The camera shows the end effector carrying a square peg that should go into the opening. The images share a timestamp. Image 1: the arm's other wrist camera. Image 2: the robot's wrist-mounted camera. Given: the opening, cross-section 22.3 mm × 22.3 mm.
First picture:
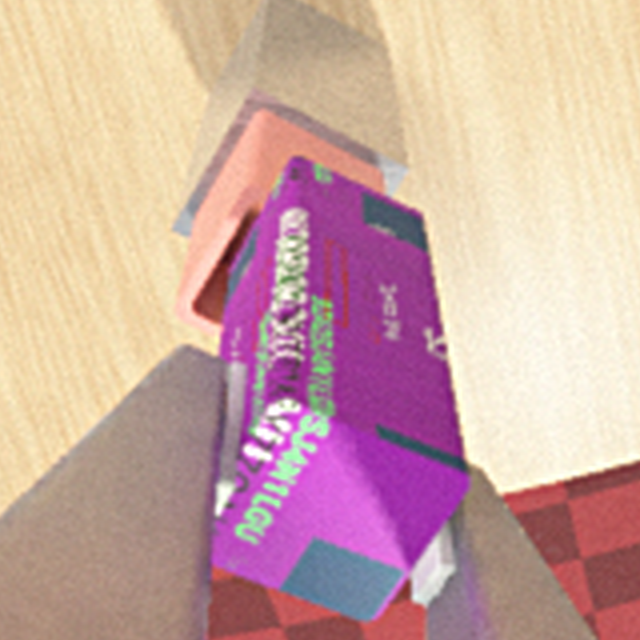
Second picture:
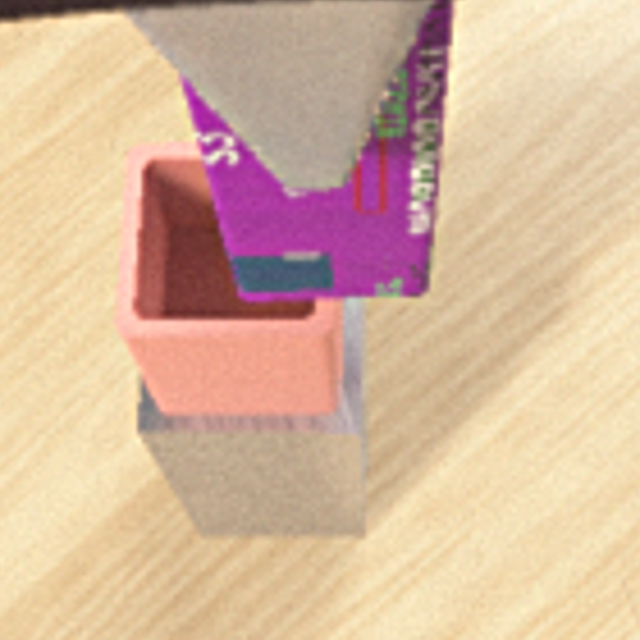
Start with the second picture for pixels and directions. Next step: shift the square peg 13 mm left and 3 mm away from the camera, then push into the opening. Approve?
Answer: No. Twist the square peg 2.5 deg clockwise, as seen from its rear end. Then make that move, and slide it straight in.
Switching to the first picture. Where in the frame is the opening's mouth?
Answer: [282, 287]
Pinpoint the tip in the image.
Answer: [326, 245]
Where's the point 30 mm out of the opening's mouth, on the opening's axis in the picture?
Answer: [276, 385]
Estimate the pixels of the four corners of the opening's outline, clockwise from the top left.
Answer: [253, 198], [380, 262], [310, 370], [187, 310]
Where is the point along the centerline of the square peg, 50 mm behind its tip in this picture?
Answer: [327, 431]
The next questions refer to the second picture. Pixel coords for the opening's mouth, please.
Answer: [227, 235]
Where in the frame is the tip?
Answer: [332, 212]
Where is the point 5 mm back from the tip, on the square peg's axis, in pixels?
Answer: [331, 195]
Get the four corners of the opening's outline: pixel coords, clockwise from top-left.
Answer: [143, 158], [321, 155], [315, 319], [132, 320]
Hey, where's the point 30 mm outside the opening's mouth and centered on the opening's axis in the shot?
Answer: [199, 127]
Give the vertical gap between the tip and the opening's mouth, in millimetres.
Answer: 8 mm
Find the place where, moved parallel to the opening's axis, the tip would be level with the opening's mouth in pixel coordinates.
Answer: [334, 239]
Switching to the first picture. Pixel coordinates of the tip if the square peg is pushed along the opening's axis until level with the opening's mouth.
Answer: [326, 222]
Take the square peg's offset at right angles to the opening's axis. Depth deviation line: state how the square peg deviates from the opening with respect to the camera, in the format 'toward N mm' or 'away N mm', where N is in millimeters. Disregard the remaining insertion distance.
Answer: toward 11 mm
